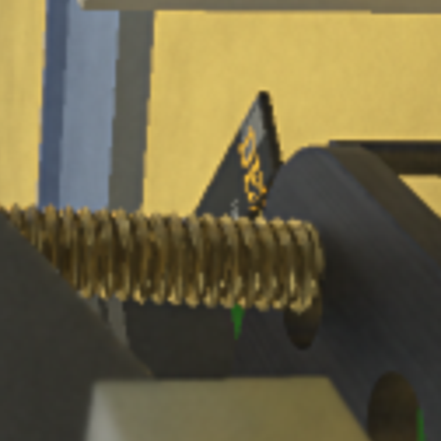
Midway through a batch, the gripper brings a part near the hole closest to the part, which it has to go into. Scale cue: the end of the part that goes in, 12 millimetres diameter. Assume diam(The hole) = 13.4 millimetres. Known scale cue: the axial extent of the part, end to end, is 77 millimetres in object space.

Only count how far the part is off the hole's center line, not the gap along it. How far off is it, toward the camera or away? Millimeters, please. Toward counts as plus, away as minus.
+2.7 mm
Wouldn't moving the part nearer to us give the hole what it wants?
No
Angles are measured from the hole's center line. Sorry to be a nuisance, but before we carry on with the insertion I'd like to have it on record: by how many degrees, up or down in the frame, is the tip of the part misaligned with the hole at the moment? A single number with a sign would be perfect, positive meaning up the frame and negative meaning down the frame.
-3°
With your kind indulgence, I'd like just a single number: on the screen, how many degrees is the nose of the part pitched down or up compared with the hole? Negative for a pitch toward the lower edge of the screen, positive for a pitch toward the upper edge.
-3°
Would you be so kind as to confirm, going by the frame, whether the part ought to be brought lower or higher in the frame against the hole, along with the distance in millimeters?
Lower, 4.2 mm
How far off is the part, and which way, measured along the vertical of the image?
4.2 mm toward the top
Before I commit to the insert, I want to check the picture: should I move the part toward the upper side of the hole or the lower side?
Move it toward the lower side in the picture.
